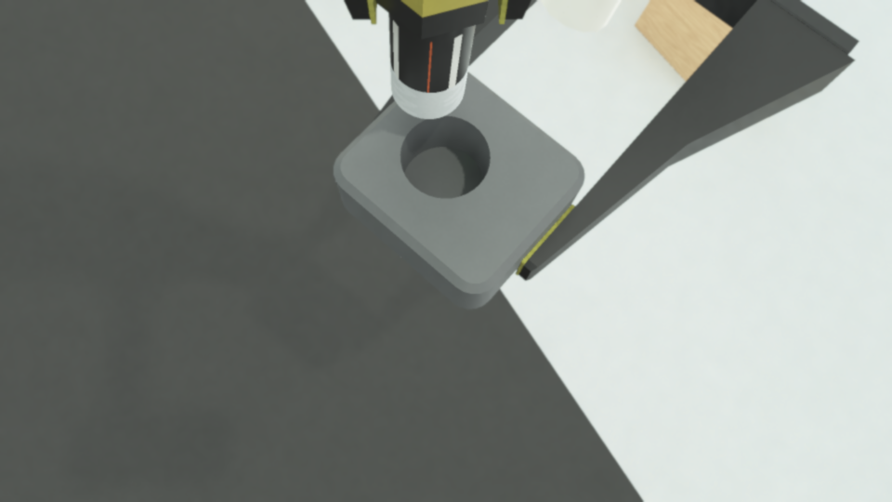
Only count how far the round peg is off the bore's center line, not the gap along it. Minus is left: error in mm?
-4.8 mm

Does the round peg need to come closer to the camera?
Yes.

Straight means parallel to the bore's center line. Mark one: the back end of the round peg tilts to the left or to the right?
right

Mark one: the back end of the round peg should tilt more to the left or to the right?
left
